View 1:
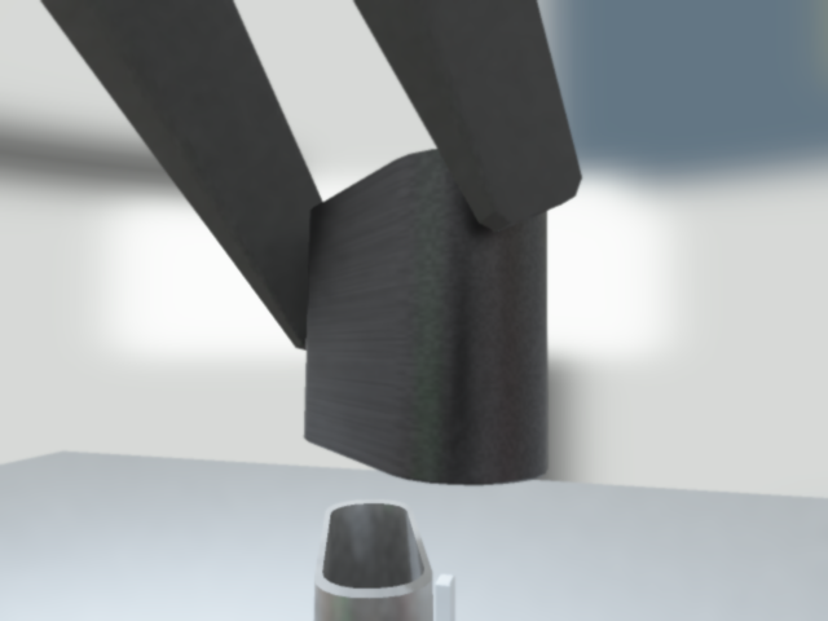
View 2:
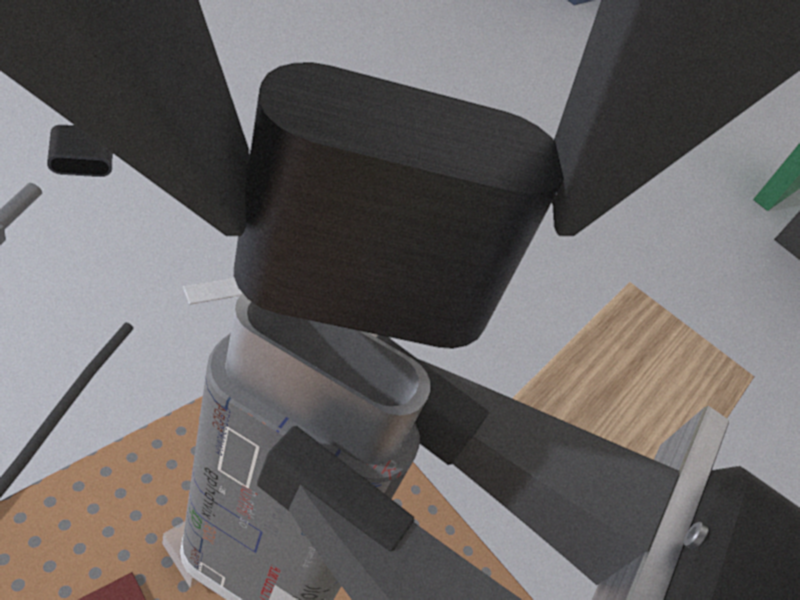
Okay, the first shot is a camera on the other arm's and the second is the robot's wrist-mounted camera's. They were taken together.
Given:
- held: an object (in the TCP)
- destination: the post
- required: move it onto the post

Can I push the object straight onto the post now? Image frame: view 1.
No. Twist the object 23 degrees clockwise, as seen from its back end. Shift the object 0.0049 m to the left. Then slide it straight on.
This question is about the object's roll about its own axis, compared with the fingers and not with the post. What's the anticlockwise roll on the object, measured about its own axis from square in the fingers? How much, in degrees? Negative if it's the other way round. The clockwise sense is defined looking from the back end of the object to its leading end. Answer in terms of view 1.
-3
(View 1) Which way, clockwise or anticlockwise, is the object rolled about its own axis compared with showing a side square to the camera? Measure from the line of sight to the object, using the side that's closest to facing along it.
Anticlockwise
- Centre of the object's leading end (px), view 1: [408, 451]
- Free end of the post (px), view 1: [371, 537]
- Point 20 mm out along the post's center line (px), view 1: [370, 379]
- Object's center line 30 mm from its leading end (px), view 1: [412, 220]
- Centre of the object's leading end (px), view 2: [363, 290]
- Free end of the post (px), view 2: [332, 345]
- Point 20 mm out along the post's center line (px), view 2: [359, 267]
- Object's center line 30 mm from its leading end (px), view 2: [411, 144]
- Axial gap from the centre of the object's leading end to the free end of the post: 0.0108 m
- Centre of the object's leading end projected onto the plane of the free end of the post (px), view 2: [349, 329]
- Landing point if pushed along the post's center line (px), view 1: [409, 537]
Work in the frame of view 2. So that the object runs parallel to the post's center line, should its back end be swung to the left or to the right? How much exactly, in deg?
Right, 1 degree
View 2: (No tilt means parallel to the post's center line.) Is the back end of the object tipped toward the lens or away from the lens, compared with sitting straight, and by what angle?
Away from the lens, 2°
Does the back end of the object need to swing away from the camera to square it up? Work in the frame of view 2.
No
